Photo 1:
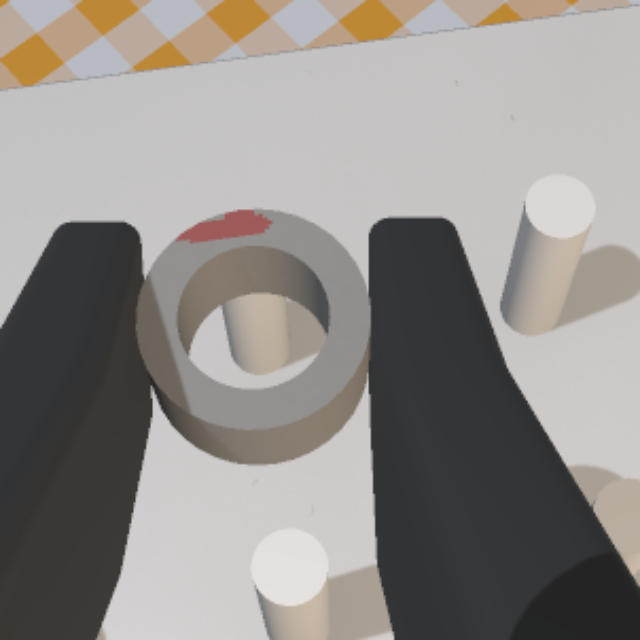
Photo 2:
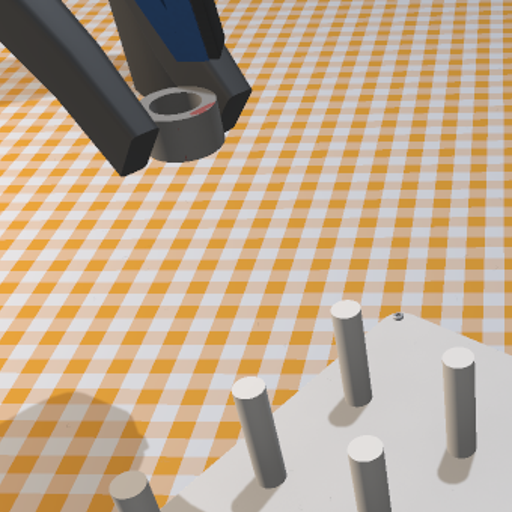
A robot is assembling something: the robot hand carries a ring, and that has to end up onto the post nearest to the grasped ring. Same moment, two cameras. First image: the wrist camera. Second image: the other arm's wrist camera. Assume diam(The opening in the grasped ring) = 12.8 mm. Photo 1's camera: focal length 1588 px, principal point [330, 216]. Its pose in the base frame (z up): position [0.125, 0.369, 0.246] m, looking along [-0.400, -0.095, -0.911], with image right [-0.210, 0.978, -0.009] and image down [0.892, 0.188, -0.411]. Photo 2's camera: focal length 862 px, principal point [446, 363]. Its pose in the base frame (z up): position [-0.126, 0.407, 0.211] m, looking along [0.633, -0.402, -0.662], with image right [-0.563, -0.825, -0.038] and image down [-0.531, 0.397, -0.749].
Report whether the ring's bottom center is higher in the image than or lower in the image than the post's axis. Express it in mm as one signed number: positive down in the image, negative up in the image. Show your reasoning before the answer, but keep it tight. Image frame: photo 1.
Bottom at [259, 359], post at [289, 566]
Gap along the axis ≈ 85.2 mm
Pushed straight on, it lands at [290, 561]
Its miss has a component of 5.7 px up in the image
Scale that way ≈ 7.21 px/mm
Offset = 5.7 / 7.21 = 0.8 mm
=> -0.8
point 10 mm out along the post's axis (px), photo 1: [287, 551]
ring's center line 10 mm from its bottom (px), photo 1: [254, 320]
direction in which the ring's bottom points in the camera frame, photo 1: [0.01, 0.41, 0.91]
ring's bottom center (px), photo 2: [186, 144]
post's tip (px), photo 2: [248, 387]
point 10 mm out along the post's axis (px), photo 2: [242, 364]
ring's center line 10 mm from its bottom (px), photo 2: [176, 107]
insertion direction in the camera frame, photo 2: [0.04, 0.75, 0.66]
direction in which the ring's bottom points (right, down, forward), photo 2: [0.04, 0.75, 0.66]
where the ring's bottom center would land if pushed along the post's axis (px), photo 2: [249, 388]
